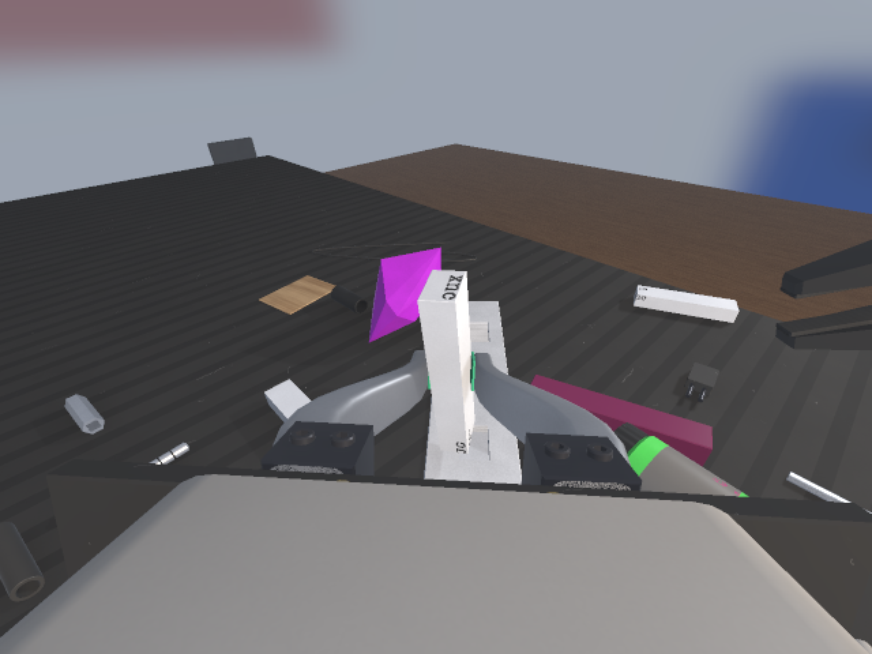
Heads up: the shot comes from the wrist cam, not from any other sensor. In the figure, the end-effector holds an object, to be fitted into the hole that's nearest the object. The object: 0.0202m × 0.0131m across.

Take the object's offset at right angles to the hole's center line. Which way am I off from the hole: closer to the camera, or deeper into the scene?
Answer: Closer to the camera.
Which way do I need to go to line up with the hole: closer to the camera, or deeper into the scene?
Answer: Deeper into the scene.
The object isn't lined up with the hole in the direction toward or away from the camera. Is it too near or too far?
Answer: Too near
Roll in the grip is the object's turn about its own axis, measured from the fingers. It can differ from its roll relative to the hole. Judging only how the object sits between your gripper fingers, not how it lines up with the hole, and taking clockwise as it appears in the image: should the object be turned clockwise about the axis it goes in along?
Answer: No
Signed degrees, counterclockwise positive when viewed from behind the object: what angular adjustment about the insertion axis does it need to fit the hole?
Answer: +11
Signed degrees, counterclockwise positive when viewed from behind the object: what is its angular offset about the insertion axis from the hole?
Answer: -11
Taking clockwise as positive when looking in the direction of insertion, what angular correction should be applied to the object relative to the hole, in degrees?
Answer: -11°
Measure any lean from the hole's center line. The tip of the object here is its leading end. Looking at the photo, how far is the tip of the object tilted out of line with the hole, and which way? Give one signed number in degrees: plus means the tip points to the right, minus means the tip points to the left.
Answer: 4°
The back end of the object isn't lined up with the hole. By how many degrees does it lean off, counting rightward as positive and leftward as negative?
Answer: -4°
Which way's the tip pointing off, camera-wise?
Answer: Away from the camera.
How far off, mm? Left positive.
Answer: 8.1 mm
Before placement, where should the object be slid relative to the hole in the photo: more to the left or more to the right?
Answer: It should be slid more to the right.
